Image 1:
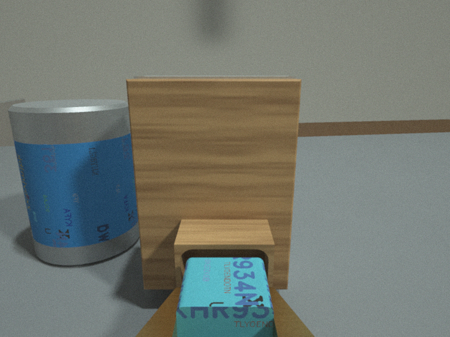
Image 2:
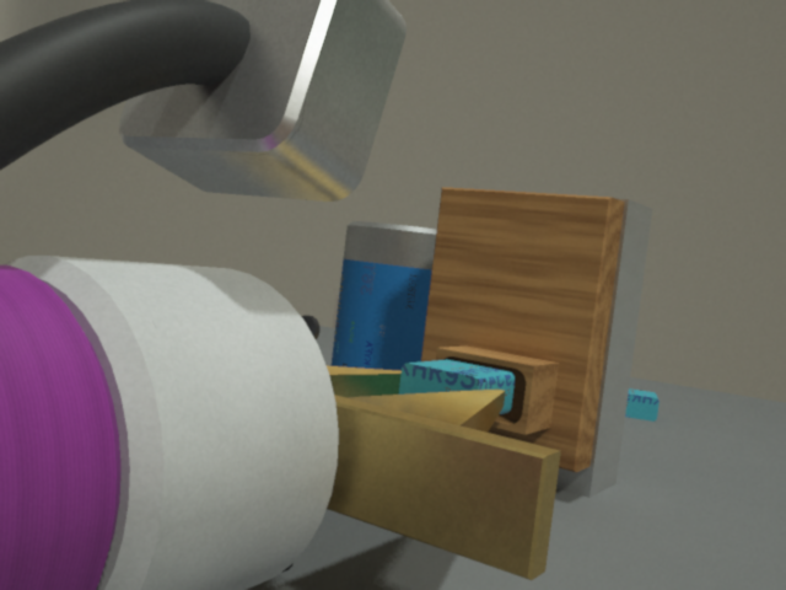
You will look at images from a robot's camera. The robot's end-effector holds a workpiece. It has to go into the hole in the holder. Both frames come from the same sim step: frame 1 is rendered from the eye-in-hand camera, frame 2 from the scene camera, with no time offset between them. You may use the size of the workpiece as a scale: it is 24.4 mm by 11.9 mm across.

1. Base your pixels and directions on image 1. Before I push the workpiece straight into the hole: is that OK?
Yes. It's lined up and straight, so guide it straight in.
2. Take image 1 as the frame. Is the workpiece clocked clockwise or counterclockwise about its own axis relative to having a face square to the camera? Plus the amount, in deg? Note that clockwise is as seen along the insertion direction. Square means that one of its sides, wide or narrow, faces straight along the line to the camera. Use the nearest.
0 degrees
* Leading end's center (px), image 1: (224, 273)
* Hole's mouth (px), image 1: (224, 271)
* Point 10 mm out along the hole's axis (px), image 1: (224, 291)
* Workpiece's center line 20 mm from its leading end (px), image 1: (224, 320)
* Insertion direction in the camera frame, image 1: [0.00, -0.28, 0.96]
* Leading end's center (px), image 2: (475, 385)
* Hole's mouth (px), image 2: (479, 389)
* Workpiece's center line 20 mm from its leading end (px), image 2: (440, 390)
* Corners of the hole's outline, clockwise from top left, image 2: (441, 354), (527, 370), (520, 427), (434, 407)
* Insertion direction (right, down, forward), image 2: [0.56, 0.02, 0.83]
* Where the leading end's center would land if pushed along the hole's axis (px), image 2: (480, 384)
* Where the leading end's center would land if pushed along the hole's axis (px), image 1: (224, 267)
